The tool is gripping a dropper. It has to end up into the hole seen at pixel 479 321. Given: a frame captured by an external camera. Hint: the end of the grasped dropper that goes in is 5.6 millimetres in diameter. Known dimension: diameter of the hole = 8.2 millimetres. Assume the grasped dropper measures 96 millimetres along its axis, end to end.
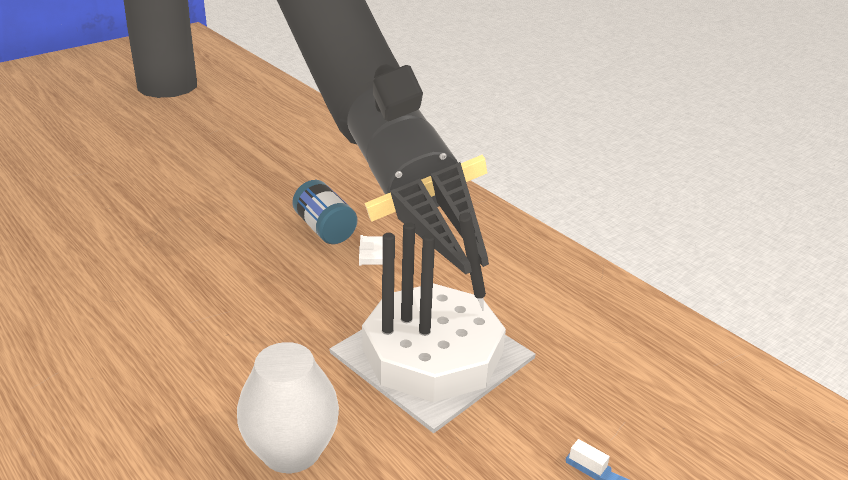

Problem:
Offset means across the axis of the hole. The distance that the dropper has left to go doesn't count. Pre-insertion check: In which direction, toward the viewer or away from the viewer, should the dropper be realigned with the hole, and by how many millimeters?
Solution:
Toward the viewer, 6 mm
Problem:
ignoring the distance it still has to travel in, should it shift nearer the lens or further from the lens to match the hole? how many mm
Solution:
nearer the lens, 6 mm
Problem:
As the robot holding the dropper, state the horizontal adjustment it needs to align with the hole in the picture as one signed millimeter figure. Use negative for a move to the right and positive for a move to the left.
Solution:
+2 mm
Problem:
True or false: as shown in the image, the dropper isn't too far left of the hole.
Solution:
True
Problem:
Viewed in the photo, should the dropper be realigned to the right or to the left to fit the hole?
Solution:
Left
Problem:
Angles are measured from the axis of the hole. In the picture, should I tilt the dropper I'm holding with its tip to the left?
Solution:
Yes
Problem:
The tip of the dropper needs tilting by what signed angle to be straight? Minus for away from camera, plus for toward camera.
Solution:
+15°
